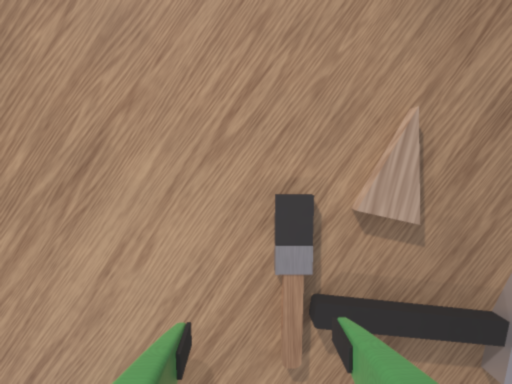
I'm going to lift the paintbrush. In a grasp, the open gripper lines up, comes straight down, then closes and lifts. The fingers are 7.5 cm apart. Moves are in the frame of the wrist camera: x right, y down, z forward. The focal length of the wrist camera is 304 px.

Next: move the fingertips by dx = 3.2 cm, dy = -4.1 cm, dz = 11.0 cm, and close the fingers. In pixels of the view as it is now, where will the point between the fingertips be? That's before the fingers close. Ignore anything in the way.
[295, 229]

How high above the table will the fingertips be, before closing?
0.7 cm

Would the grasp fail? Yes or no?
No

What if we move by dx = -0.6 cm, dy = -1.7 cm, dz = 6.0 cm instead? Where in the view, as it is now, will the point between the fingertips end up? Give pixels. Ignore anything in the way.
[252, 270]

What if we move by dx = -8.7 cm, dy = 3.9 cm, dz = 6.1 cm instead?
[142, 346]

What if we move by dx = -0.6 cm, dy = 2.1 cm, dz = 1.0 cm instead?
[250, 360]

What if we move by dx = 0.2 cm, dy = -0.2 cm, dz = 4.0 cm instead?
[263, 300]

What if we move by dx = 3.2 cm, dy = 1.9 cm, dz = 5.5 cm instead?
[305, 323]

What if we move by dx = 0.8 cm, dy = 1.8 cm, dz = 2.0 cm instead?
[274, 345]

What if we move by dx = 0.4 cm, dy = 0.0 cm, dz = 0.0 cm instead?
[269, 331]

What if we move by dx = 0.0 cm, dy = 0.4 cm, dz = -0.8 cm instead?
[262, 346]
